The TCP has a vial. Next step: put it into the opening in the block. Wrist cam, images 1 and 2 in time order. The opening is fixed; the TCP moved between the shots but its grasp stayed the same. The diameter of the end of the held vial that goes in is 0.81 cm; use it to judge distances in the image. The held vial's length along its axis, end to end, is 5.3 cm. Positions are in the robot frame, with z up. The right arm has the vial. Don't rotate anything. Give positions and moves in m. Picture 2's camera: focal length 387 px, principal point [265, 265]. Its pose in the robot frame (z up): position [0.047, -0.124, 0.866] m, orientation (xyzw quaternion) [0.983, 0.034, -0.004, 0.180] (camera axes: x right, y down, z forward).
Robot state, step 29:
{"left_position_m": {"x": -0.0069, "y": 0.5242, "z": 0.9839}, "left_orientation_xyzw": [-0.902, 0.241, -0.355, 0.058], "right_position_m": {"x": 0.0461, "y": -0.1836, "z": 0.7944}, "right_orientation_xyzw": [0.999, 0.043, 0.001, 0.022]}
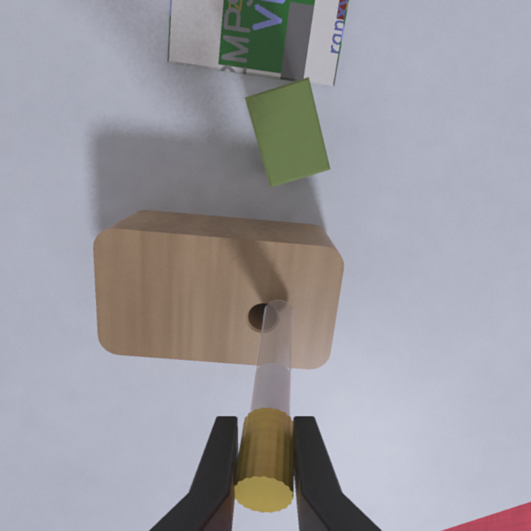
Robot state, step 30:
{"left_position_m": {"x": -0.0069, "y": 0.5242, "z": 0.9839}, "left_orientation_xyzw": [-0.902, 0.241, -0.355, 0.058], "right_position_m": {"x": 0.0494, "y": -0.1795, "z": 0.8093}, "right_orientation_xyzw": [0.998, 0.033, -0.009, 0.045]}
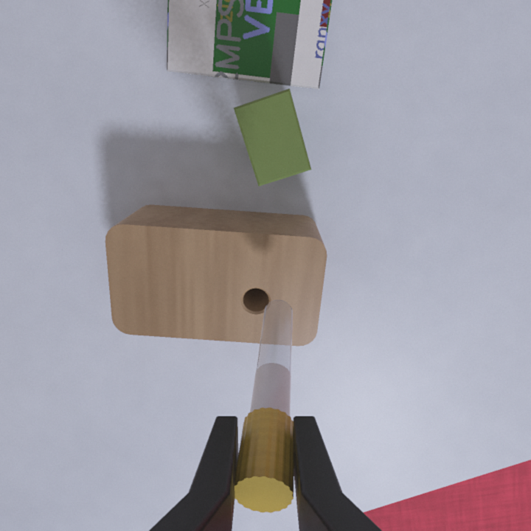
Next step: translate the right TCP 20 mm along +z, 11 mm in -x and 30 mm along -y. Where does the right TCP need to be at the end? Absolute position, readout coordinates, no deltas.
{"x": 0.0384, "y": -0.2095, "z": 0.8293}
